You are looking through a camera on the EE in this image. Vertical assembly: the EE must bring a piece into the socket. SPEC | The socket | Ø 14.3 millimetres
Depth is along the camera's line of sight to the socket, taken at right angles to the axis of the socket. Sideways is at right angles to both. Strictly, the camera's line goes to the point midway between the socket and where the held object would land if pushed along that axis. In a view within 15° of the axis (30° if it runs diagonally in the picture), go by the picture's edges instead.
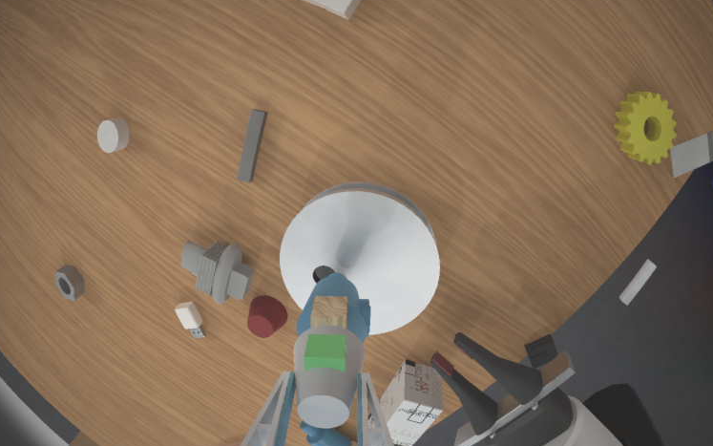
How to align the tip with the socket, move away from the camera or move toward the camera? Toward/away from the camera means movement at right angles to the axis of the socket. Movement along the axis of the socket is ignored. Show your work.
Tip at (336, 282), socket at (324, 276)
Gap along the axis ≈ 7.3 mm
Pushed straight in, it lands at (339, 276)
Its miss has a component of 5.7 px toward the camera
Scale that way ≈ 1.41 px/mm
Offset = 5.7 / 1.41 = 4.0 mm
So: Away
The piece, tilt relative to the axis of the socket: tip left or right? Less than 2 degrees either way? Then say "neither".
Left
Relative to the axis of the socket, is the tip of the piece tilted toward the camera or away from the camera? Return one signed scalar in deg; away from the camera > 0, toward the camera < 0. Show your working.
If it were straight, the piece would be seen about 32° from end-on
It's seen about 27° from end-on
Its rear end leans 32 - 27 = 5° toward the camera, so its tip points away from the camera
So: +5
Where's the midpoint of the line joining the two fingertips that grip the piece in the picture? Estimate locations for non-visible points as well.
(326, 379)
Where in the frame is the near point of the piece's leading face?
(340, 273)
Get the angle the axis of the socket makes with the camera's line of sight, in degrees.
32 degrees
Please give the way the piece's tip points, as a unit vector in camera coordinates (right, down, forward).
[0.00, -0.35, 0.94]
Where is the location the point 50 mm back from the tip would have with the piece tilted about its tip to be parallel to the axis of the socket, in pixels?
(317, 335)
